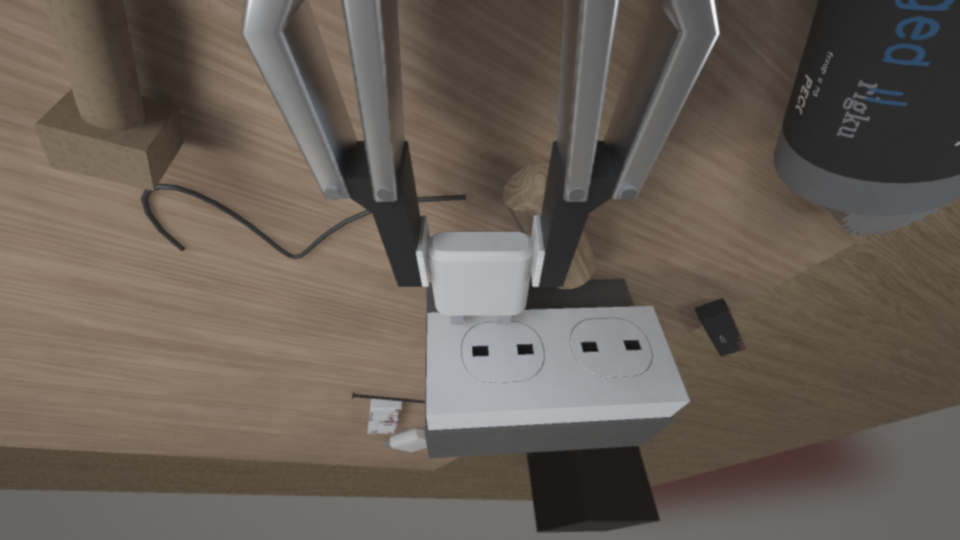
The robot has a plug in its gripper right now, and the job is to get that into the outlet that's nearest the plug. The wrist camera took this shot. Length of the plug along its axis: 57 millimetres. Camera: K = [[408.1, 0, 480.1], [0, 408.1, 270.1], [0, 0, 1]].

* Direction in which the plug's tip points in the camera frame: [0.00, 0.62, 0.79]
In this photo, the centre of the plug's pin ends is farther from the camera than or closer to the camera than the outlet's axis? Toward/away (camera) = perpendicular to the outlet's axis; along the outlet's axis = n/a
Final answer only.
Farther
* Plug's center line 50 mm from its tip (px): [480, 254]
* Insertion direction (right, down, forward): [-0.05, 0.62, 0.79]
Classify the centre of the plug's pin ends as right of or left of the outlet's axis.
Left
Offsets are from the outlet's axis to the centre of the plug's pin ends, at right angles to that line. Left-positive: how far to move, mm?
-12.8 mm
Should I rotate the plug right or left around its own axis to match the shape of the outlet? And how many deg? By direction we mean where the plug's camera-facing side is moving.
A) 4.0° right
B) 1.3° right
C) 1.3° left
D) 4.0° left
A
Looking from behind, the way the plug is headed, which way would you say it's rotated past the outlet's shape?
Clockwise.
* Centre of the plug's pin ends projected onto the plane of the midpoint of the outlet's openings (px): [479, 331]
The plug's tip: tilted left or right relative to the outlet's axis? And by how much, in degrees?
Right, 3.1°
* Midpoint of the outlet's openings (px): [502, 350]
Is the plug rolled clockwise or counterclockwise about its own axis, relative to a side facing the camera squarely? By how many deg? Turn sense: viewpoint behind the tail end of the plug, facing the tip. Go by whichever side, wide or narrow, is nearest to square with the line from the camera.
0.0°
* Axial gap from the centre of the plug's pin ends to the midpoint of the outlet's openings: 9.8 mm
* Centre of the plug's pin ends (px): [480, 321]
